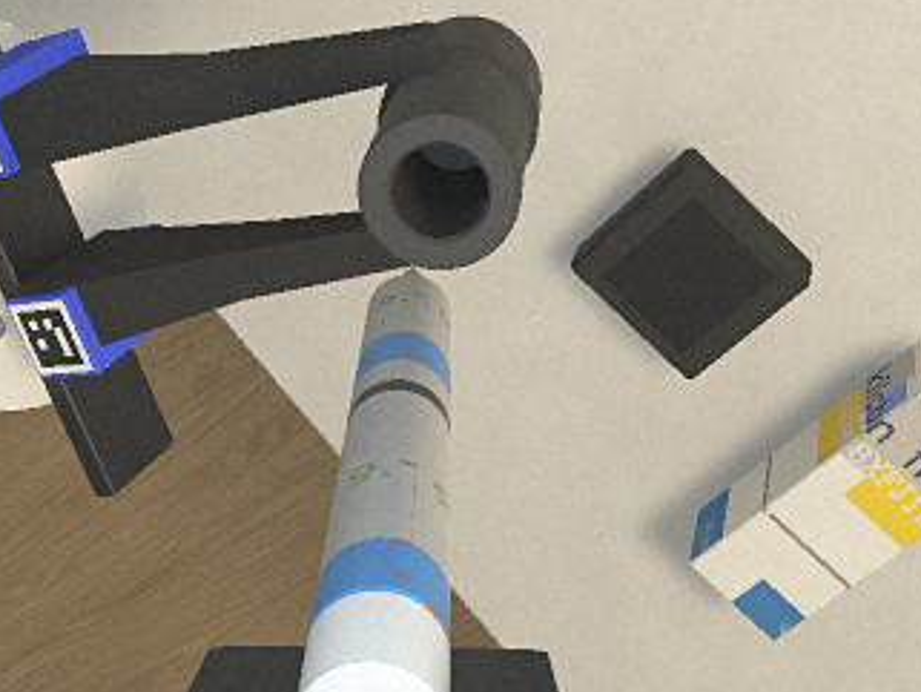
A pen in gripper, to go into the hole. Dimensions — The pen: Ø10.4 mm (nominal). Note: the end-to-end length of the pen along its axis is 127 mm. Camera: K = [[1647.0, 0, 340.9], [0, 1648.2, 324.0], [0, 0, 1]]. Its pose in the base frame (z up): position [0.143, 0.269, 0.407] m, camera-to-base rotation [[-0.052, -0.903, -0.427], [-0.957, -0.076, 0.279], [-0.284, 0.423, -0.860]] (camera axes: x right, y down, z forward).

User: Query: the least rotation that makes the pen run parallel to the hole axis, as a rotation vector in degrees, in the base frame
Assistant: [-4, -5, 0]
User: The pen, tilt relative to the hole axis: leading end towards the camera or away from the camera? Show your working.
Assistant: Leading end at (412, 270)
50 mm back along its center line: (402, 380)
If it were straight, that would be at (371, 416)
The difference has a component of 42.4 px towards the camera
At about 8.29 px/mm, that's 42.4 / 8.29 = 5.1 mm
Its back end leans asin(5.1 / 50) = 6° that way, so its leading end points away from the camera
Answer: Away
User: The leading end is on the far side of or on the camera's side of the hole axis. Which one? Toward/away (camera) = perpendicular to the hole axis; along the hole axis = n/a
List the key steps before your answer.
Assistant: Leading end at (412, 270), hole at (438, 193)
Gap along the axis ≈ 5.5 mm
Pushed straight in, it lands at (416, 258)
Its miss has a component of 68.7 px away from the camera
Scale that way ≈ 6.77 px/mm
Offset = 68.7 / 6.77 = 10.1 mm
Answer: Far side
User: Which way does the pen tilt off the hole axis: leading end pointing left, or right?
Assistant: Left
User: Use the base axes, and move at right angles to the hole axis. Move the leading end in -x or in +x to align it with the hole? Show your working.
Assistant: Move right ≈ 0.5 mm, along [-0.28, -0.95, -0.13]
Move away from the camera ≈ -10.1 mm, along [-0.96, 0.27, 0.12]
x: 0.5 × -0.28 + -10.1 × -0.96 = 9.6 mm
Answer: +x
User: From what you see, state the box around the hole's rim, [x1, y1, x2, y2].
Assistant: [390, 145, 487, 239]
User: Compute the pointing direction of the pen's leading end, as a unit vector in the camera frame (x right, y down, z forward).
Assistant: [0.06, -0.27, 0.96]
